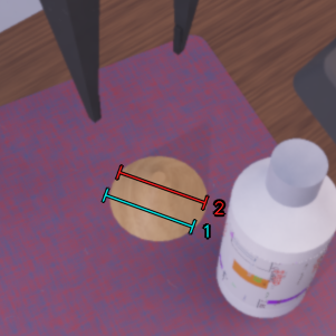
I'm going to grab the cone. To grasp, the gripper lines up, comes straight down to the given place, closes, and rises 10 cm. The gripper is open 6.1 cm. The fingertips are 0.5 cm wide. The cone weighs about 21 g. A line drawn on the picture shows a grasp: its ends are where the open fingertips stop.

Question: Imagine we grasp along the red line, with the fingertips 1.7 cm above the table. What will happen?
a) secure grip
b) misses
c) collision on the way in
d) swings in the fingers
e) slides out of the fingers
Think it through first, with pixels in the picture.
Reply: Open fingertips: (119, 172) and (205, 202)
Way in: clear.
The fingers overlap it by 1.0 cm from their tips.
They meet a corner or a slope.
That's too steep for friction to hold.
Answer: e
